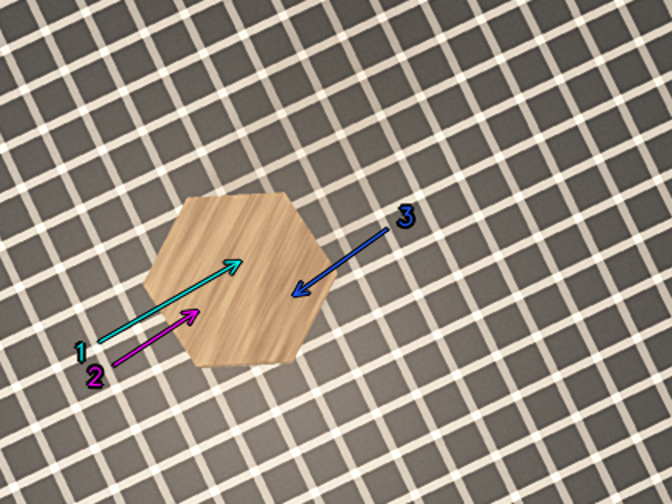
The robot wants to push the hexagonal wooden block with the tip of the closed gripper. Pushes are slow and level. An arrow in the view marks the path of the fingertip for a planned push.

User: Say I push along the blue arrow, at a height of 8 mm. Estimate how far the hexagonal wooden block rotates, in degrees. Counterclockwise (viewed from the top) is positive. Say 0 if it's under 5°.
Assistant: -21
